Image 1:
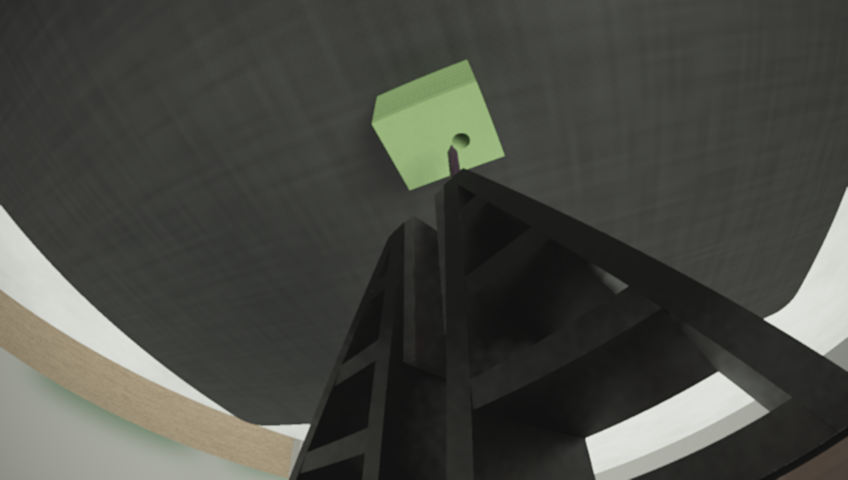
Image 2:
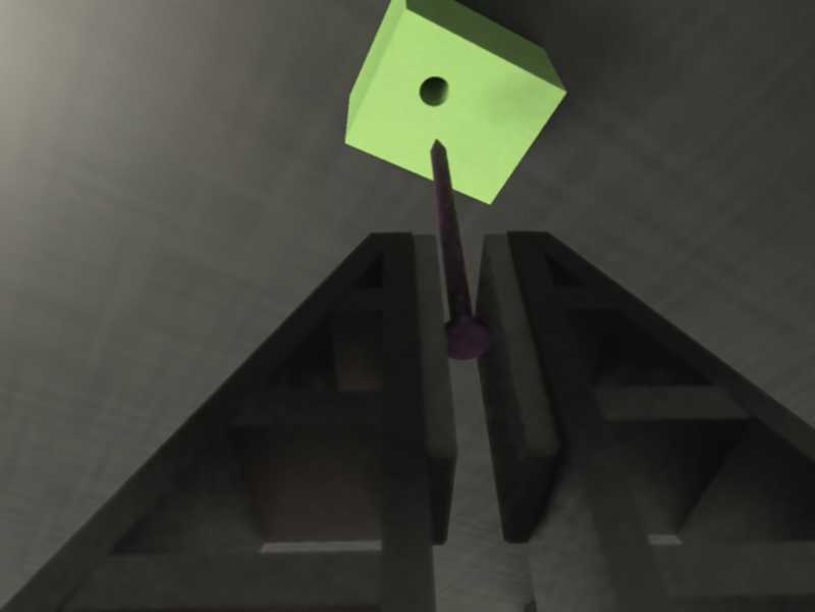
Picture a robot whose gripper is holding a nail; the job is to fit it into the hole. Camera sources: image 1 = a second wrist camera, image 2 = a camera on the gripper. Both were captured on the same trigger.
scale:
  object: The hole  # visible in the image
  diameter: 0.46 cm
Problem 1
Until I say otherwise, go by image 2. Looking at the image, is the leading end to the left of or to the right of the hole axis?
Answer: left

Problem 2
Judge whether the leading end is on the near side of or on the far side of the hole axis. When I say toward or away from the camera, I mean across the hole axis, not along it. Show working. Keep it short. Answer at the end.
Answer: Image 2: leading end at (436, 139), hole at (434, 91)
Image 1: leading end at (451, 145), hole at (461, 140)
Let g be the gap along the axis, d the offset away from image 2's camera, and s the offset to the right in image 2
s ≈ -0.7 mm
In image 2 it looks 6.5 mm out along the axis: 0.4 g + 0.92 d + 0.01 s = 6.5
In image 1 it looks 0.5 mm out along the axis: 0.49 g - 0.61 d + 0.62 s = 0.5
Solving: g = 6.9 mm, d = 4.1 mm
Answer: far side

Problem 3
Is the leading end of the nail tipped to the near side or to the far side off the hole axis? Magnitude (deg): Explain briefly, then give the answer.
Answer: If it were straight, the nail would be seen about 28° from end-on
It's seen about 29° from end-on
Its tail end leans 29 - 28 = 1° to the far side, so its leading end points to the near side
Answer: near side, 1°
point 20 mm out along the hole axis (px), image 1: (471, 187)
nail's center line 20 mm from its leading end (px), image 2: (448, 221)
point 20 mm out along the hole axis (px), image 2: (444, 159)
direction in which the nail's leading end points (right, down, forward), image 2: [-0.03, -0.69, 0.72]
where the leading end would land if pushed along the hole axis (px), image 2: (433, 117)
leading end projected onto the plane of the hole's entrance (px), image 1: (449, 131)

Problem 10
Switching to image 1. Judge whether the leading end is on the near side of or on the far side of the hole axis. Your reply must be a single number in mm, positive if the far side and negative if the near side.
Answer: -3.2

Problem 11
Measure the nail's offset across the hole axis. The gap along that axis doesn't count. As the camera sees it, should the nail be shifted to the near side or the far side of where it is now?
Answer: the far side
